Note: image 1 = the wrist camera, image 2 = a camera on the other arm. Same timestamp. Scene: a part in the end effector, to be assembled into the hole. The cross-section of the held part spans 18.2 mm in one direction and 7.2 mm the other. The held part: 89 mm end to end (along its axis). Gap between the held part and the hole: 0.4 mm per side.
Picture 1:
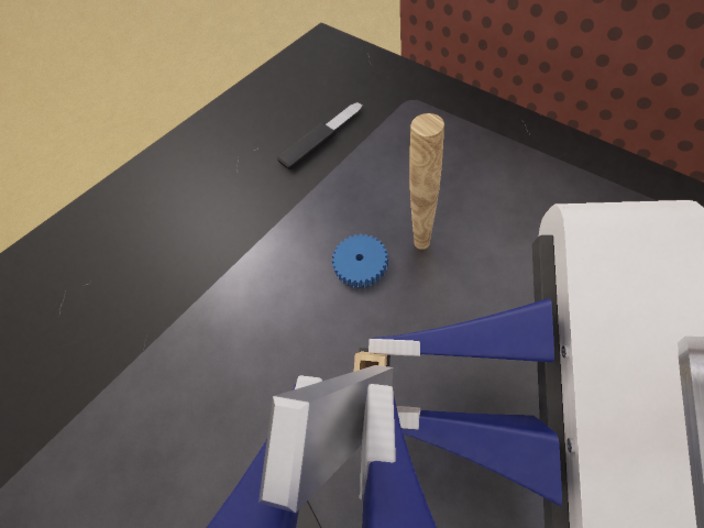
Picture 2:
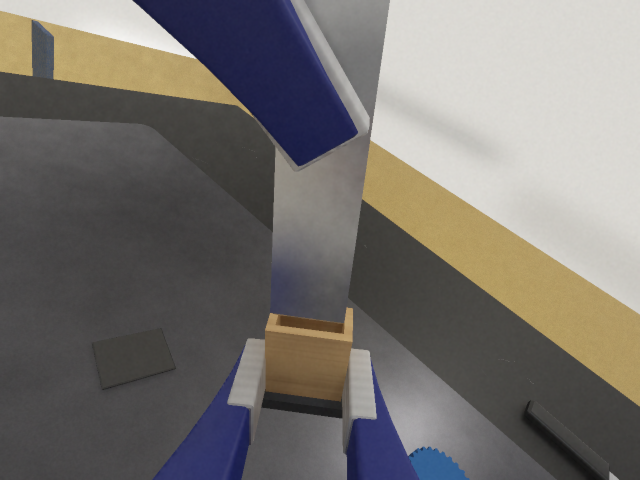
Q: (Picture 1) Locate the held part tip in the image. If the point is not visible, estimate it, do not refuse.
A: (382, 389)
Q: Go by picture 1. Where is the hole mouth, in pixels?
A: (367, 384)
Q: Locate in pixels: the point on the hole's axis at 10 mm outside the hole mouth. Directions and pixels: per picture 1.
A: (365, 387)
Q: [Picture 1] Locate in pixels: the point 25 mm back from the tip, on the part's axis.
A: (367, 399)
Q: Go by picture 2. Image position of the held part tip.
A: (308, 313)
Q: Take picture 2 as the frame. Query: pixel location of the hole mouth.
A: (311, 318)
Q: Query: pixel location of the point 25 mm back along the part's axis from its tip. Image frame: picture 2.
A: (316, 221)
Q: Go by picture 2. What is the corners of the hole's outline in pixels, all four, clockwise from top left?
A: (280, 304), (344, 313), (344, 333), (275, 325)
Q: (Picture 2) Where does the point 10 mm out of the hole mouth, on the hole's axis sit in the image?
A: (313, 292)
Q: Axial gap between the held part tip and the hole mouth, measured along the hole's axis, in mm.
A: 9 mm
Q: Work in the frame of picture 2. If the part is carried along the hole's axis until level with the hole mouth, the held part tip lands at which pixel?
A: (306, 337)
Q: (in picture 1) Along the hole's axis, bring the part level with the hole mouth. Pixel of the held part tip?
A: (383, 386)
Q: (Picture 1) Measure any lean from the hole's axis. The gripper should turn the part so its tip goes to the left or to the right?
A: So the tip goes to the left.
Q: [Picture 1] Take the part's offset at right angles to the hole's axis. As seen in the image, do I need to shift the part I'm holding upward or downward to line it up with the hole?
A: upward
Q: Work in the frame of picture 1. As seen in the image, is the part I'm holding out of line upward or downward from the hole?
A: downward
